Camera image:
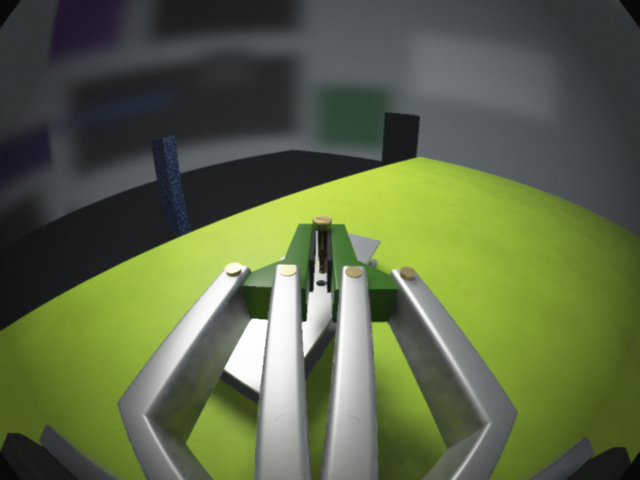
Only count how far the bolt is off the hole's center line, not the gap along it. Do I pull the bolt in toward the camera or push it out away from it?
Push it out away from the camera, 6.8 mm.
